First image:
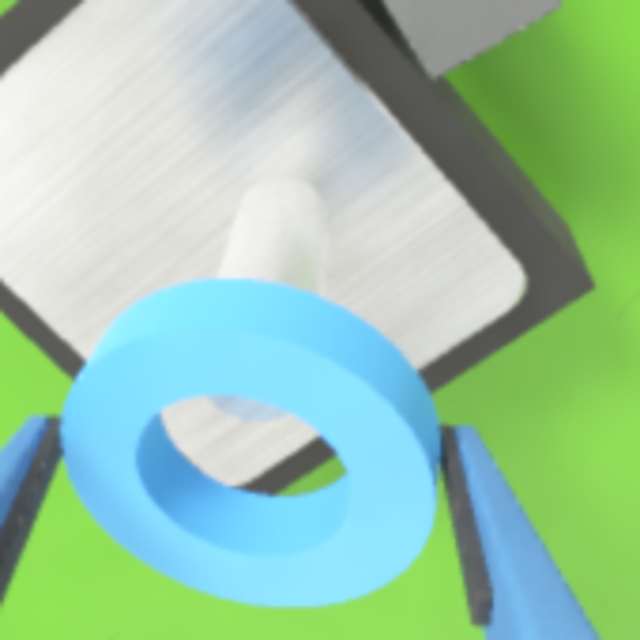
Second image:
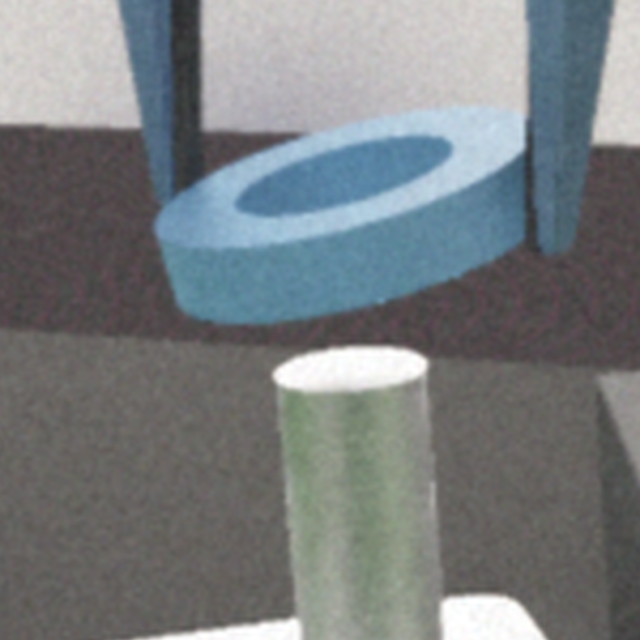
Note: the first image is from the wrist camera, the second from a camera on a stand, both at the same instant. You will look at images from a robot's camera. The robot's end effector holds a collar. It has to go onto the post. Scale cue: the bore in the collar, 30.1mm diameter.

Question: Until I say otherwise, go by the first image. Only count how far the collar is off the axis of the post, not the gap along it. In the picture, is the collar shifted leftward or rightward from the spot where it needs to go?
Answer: It's shifted rightward.

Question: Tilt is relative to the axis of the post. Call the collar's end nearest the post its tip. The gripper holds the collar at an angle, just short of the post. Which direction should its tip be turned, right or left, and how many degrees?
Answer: Left, 6 degrees

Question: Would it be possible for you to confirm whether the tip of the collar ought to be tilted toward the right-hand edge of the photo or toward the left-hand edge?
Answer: It ought to be tilted toward the left-hand edge.

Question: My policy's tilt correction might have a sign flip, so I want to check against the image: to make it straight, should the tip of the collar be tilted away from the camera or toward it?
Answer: The tip should be tilted away from the camera.

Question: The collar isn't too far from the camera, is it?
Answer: No, it isn't.

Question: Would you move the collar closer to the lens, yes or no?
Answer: No

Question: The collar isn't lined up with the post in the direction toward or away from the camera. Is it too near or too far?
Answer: Too near
